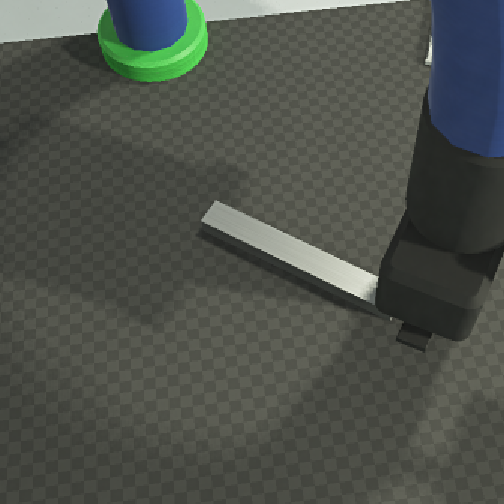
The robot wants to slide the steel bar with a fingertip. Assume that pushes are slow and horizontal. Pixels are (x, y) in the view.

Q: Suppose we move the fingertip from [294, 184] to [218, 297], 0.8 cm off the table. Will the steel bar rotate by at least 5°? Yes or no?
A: Yes

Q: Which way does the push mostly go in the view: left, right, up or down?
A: down
